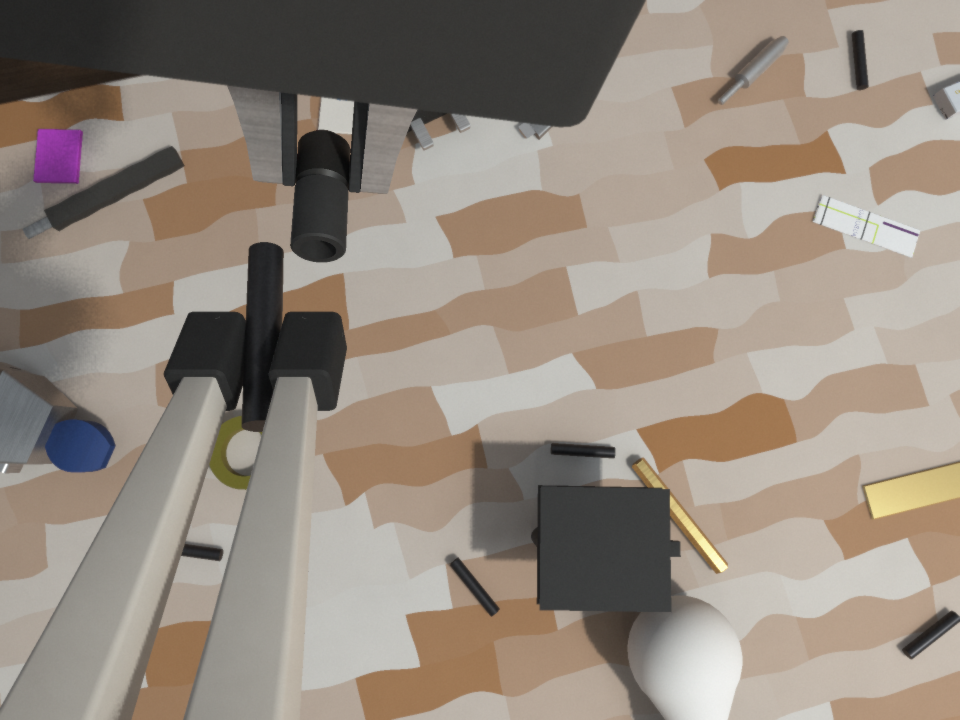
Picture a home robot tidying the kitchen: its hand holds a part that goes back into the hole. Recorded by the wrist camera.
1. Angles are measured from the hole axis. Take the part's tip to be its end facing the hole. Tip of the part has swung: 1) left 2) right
1

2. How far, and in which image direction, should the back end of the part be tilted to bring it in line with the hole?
3.0° to the left

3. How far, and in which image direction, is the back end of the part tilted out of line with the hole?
3.0° to the right

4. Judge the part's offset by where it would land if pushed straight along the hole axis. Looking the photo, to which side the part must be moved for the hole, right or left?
Right
